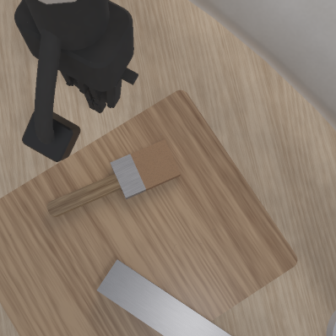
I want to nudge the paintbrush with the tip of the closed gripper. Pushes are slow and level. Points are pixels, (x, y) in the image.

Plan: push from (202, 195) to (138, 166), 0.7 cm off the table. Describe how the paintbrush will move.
It slides, and turns counterclockwise by about 25° (seen from above).
